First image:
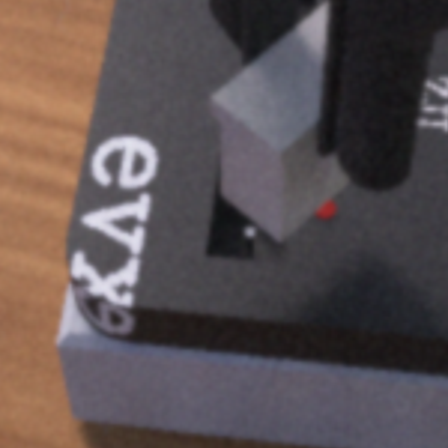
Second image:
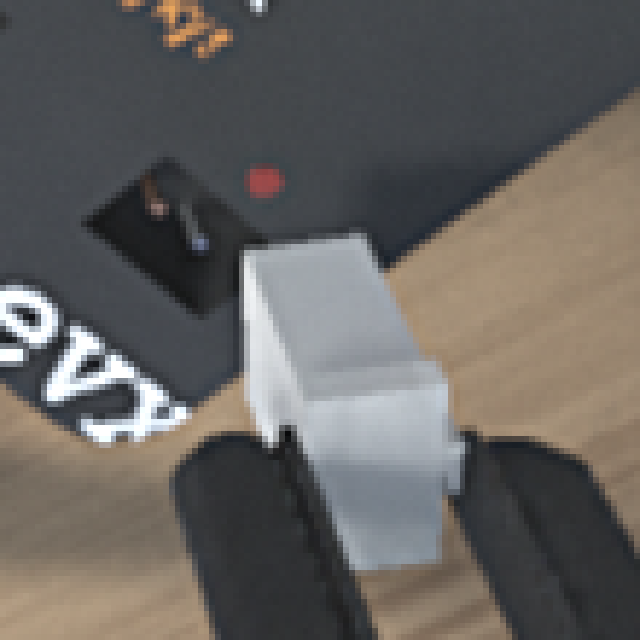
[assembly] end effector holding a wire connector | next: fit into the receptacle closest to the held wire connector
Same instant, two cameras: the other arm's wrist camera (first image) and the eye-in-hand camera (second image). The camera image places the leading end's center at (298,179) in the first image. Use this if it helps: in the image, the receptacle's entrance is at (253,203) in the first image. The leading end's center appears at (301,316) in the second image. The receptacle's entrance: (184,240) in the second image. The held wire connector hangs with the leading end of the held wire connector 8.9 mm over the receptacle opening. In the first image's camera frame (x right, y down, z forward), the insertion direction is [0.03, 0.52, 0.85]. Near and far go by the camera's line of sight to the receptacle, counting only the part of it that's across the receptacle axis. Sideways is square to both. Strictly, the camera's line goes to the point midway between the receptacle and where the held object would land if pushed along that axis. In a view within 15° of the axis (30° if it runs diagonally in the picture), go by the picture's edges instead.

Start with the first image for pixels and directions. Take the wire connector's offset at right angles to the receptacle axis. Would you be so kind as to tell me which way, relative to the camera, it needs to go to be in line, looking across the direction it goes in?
Away from the camera

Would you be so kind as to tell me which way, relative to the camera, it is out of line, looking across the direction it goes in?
Toward the camera

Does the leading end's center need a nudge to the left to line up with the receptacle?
yes

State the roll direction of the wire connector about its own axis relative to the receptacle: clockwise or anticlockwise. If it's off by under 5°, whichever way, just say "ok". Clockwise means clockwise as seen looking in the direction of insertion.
clockwise

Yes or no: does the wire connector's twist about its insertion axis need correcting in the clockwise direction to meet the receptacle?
No

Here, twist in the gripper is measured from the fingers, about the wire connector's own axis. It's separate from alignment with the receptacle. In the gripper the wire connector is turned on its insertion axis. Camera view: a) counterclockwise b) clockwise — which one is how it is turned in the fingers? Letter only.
a
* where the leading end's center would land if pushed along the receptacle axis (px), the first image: (294,235)
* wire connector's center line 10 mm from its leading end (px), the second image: (351,431)
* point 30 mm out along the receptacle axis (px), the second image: (316,597)
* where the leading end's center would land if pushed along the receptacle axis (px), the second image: (263,227)
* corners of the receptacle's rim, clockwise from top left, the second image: (80,223), (167,154), (287,256), (200,321)
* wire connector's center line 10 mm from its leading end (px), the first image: (302,107)
